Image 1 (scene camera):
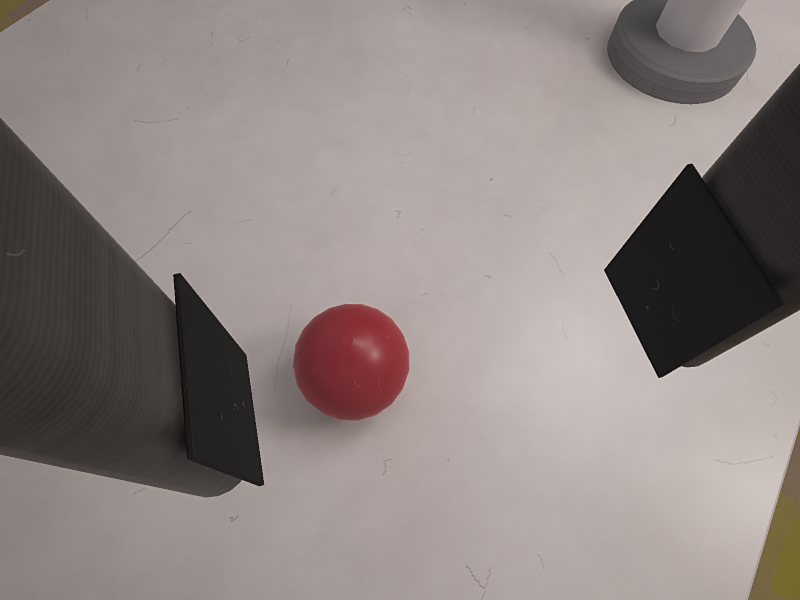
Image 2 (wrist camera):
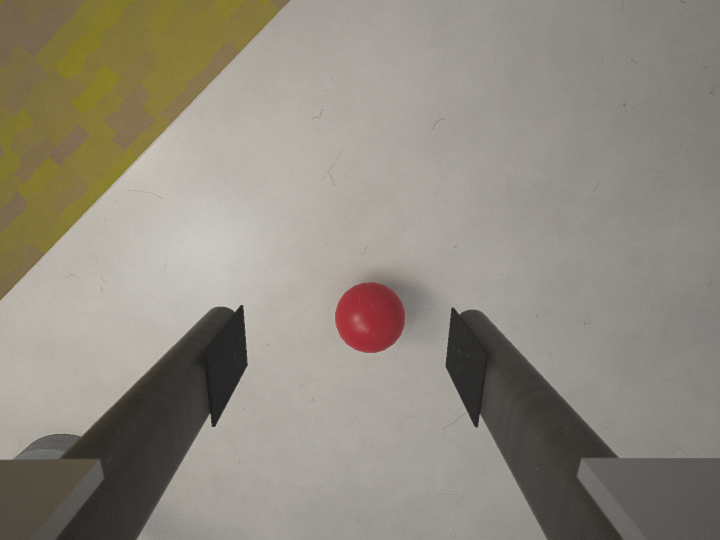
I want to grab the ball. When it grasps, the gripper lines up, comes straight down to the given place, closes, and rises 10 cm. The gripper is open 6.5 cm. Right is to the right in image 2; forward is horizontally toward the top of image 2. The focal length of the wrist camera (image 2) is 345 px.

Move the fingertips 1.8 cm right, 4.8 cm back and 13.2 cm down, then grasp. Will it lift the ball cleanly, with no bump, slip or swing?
Yes

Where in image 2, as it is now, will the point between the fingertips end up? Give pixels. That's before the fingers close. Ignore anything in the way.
(374, 312)

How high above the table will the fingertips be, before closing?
2.3 cm
